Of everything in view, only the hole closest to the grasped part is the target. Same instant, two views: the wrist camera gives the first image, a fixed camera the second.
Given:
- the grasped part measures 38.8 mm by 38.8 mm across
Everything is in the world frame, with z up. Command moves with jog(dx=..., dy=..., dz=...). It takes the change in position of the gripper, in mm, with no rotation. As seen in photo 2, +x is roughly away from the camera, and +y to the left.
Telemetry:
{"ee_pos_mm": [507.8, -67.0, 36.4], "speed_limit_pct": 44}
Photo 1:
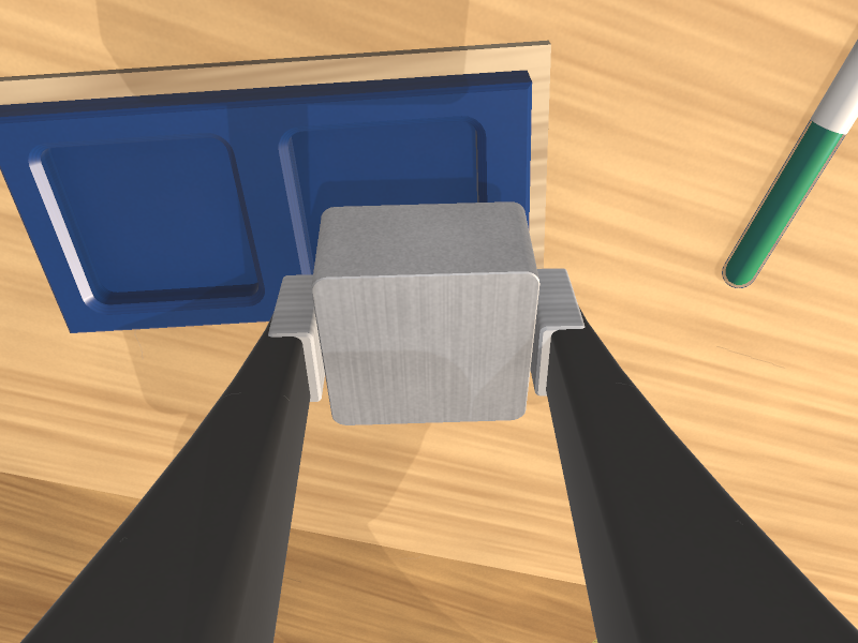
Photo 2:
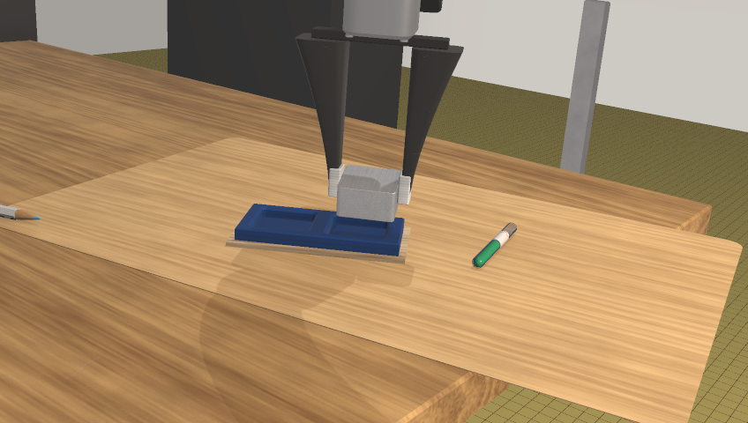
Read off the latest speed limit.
44%
